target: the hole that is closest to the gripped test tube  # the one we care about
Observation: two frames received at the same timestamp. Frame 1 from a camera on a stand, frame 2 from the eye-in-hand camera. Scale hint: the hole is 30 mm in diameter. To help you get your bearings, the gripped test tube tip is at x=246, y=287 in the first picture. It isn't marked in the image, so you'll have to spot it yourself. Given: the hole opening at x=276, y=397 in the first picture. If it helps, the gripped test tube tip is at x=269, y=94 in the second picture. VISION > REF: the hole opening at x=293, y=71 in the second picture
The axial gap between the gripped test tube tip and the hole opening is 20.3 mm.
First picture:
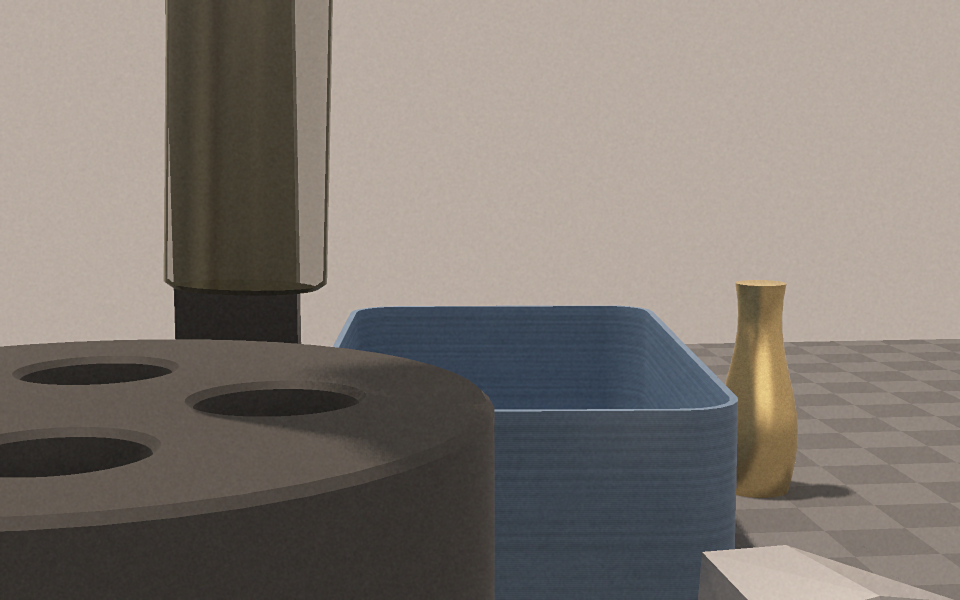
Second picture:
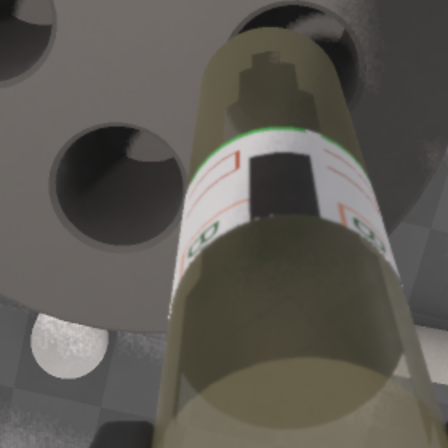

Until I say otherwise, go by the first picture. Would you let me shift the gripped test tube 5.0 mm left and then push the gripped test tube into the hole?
Not yet. That move goes the wrong way. Swing the gripped test tube's rear end 2 degrees left, pivoting on its tip. Move the gripped test tube 5.0 mm right. Then guide it straight in.
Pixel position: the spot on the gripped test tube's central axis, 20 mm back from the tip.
x=247, y=175
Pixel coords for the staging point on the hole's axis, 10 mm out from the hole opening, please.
x=275, y=343
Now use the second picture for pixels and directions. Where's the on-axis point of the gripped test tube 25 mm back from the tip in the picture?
x=273, y=133
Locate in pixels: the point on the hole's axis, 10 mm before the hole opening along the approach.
x=293, y=84
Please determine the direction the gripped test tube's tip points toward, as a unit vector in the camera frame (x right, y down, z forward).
[-0.02, -0.28, 0.96]
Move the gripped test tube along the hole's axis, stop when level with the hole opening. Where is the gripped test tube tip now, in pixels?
x=271, y=67
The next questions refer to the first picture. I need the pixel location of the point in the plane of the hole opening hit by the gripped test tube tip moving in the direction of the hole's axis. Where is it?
x=248, y=398
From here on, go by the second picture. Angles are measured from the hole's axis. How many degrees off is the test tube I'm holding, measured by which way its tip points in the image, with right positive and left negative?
-2°
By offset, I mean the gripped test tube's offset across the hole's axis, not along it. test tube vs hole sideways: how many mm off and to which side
4.9 mm, left
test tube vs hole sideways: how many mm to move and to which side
4.9 mm, right
